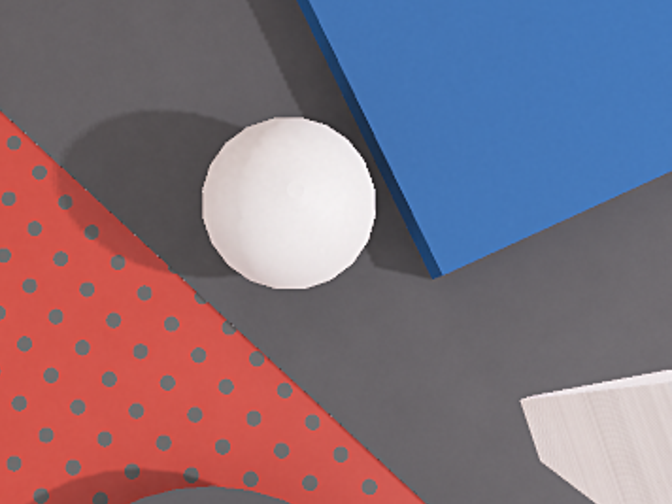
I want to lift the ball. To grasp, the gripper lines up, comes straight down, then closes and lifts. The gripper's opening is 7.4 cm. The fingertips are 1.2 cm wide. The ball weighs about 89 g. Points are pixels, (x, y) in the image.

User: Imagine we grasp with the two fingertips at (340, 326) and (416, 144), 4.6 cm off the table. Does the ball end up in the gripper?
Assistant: No
